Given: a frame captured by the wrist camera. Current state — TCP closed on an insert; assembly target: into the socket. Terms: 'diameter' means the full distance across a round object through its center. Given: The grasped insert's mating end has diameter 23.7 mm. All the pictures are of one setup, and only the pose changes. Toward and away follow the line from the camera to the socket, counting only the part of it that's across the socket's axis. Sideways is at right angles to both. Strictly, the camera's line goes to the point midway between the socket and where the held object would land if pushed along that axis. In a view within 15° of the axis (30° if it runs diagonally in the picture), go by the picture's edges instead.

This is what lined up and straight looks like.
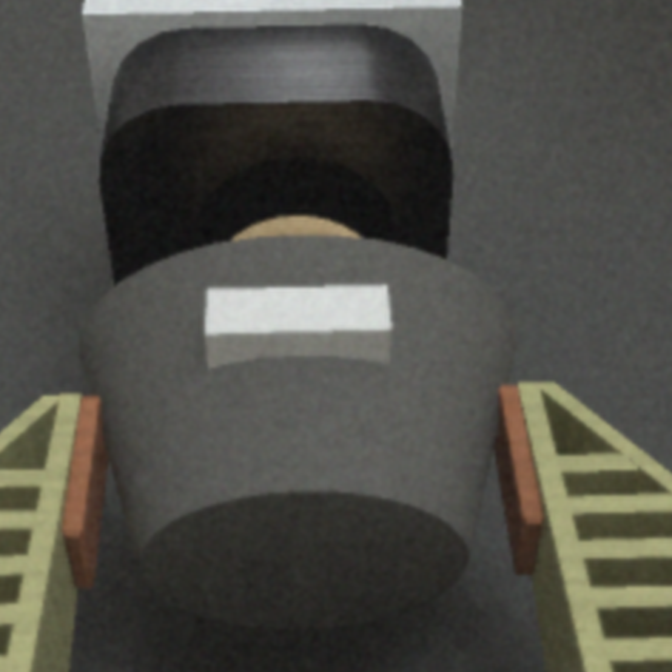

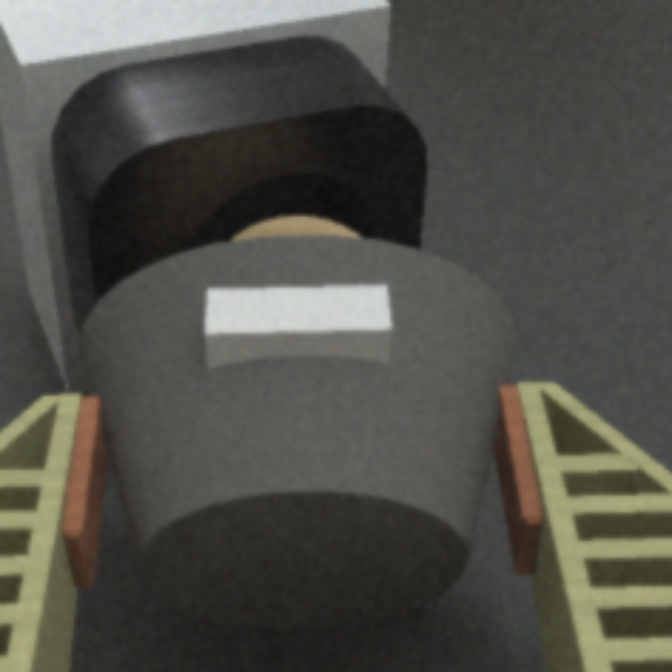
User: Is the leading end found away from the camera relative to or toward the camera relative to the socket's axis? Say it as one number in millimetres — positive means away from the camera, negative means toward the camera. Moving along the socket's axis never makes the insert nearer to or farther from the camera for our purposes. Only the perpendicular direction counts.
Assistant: 0
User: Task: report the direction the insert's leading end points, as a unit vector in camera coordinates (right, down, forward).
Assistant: [-0.03, -0.71, 0.71]

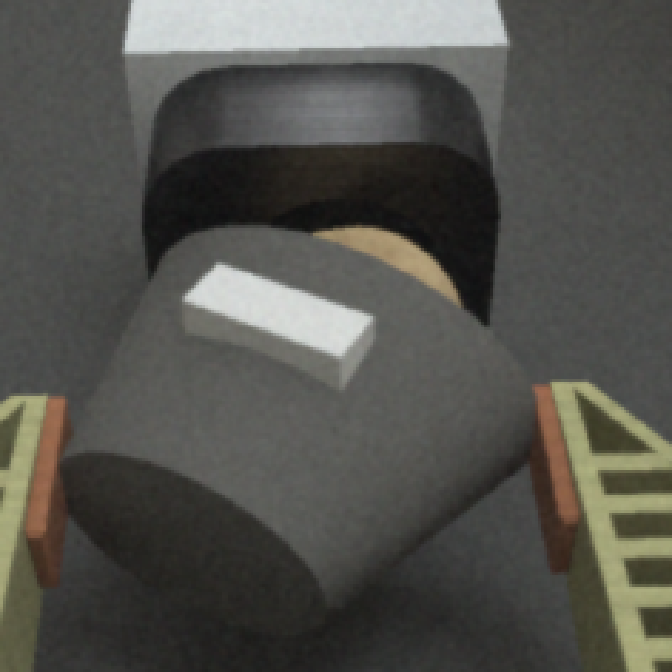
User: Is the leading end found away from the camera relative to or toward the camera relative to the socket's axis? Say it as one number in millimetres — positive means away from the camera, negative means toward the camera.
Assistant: -2
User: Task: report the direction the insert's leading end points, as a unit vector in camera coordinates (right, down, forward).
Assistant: [0.49, -0.62, 0.61]

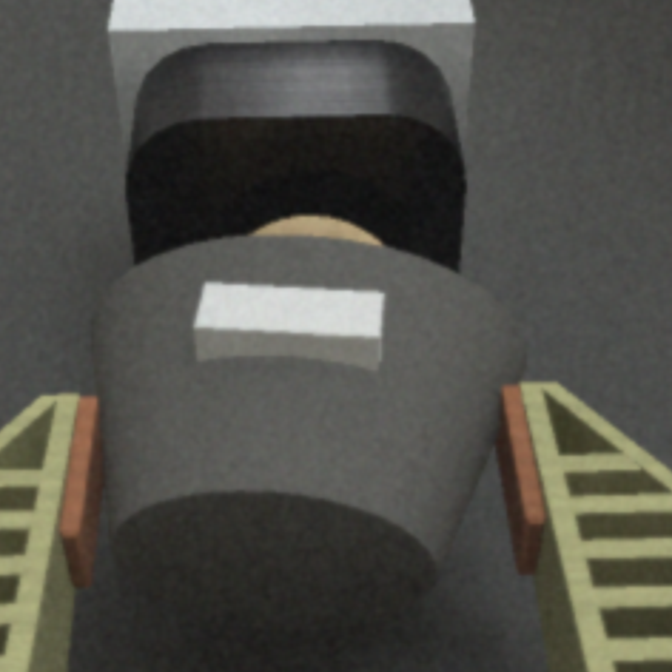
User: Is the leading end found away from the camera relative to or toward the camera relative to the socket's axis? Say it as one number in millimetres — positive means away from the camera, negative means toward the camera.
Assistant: -4
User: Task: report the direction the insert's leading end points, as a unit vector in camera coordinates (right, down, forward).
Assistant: [0.10, -0.71, 0.70]

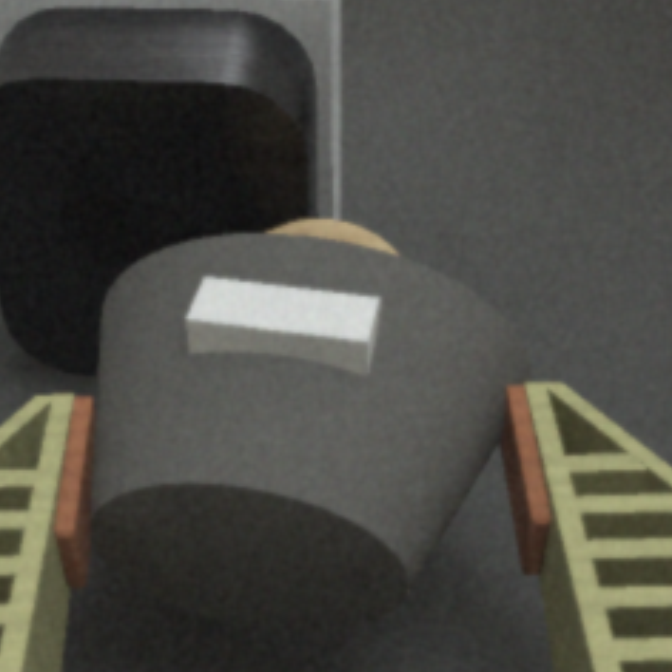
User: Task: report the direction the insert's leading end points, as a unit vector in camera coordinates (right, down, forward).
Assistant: [0.20, -0.69, 0.70]

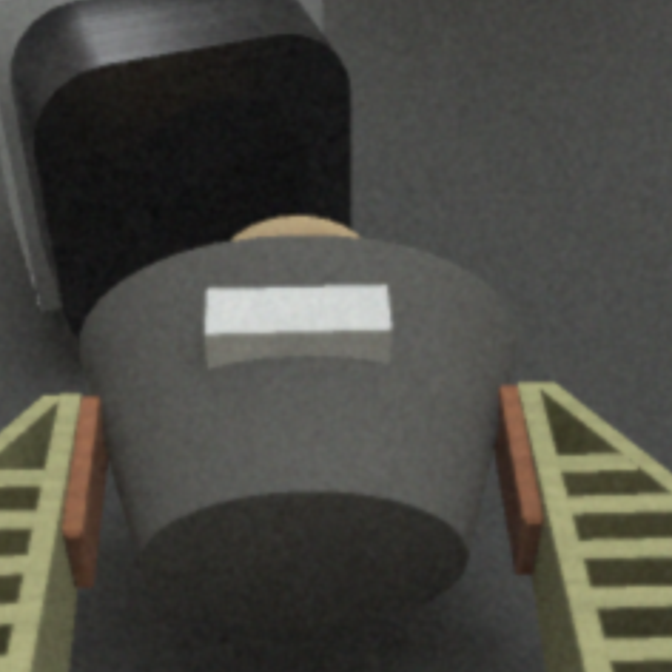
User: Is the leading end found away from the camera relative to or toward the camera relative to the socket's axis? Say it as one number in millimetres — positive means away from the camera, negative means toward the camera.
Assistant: -1
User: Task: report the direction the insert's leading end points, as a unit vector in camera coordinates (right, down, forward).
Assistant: [-0.03, -0.71, 0.71]

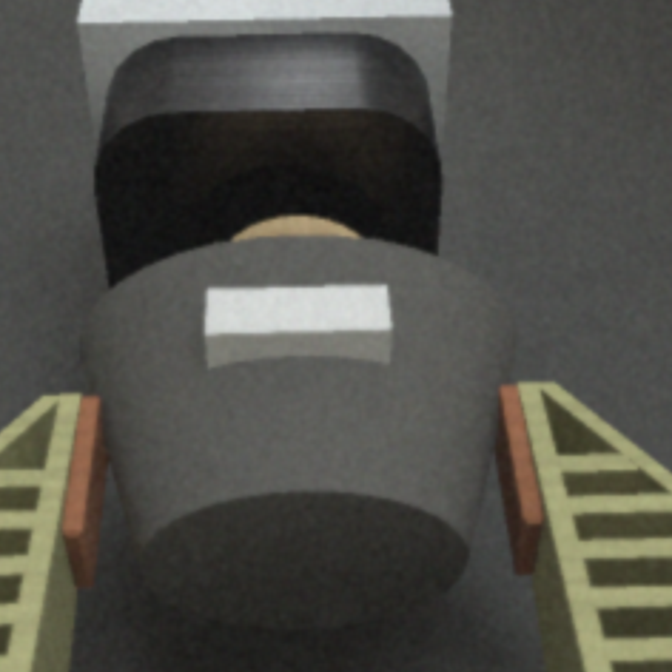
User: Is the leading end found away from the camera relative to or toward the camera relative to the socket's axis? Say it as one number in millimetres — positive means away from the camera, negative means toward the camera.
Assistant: -2
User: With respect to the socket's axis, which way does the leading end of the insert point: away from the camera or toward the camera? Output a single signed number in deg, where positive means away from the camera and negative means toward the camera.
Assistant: 0
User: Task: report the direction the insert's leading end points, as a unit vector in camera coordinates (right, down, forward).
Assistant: [-0.03, -0.71, 0.71]

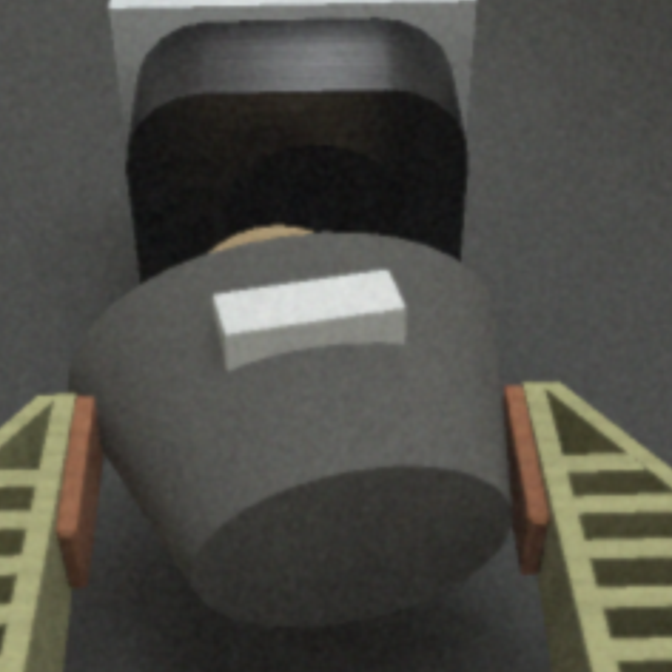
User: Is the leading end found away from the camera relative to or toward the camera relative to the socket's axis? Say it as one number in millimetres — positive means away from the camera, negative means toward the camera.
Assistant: 0
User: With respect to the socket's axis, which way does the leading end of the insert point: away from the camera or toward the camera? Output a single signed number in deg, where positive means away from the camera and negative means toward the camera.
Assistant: 4
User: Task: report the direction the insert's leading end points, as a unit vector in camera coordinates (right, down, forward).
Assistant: [-0.22, -0.64, 0.74]
